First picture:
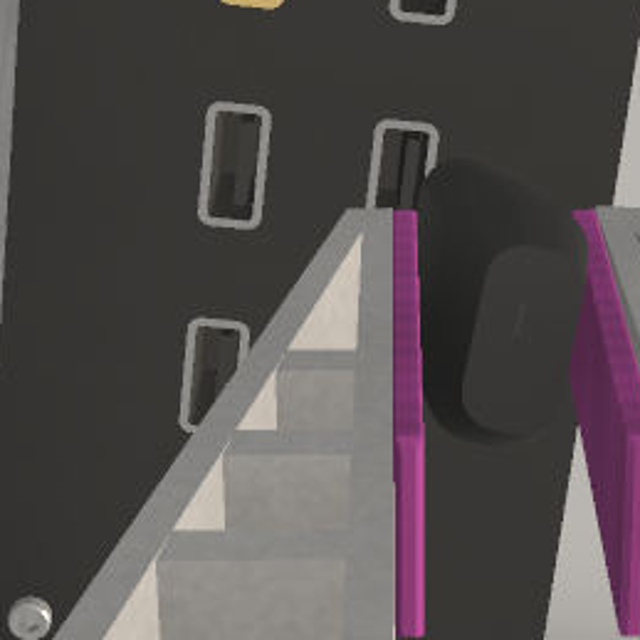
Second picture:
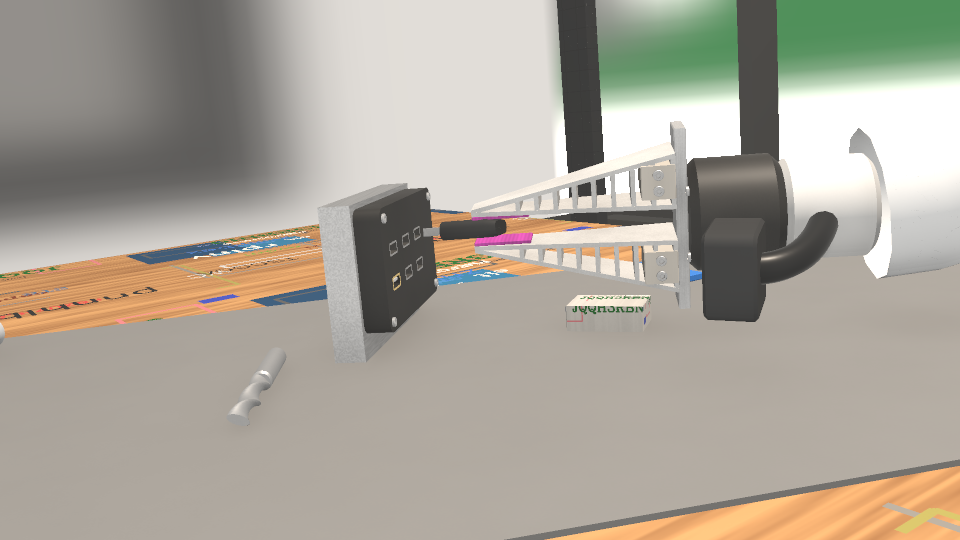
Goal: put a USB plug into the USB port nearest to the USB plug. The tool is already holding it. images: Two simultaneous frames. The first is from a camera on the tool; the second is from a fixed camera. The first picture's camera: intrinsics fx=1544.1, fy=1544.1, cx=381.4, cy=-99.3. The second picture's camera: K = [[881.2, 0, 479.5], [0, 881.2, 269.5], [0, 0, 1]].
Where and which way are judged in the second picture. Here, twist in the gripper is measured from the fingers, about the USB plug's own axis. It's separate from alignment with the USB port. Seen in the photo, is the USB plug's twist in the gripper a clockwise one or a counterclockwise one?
It's a clockwise twist.
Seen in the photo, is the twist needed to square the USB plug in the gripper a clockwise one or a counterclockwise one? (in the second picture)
It's a counterclockwise twist.
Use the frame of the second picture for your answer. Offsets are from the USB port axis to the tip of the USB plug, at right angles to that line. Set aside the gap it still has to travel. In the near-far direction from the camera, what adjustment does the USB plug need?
Move it farther from the camera.
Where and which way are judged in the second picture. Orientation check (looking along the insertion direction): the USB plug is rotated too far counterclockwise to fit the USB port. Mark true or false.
False
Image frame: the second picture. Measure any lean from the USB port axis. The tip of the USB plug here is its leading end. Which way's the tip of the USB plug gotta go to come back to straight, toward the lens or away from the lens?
Toward
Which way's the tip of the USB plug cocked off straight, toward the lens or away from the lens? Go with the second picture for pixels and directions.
Away
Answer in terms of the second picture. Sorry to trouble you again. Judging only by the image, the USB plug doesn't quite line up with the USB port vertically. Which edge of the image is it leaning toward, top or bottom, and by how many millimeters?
Top, 3.8 mm
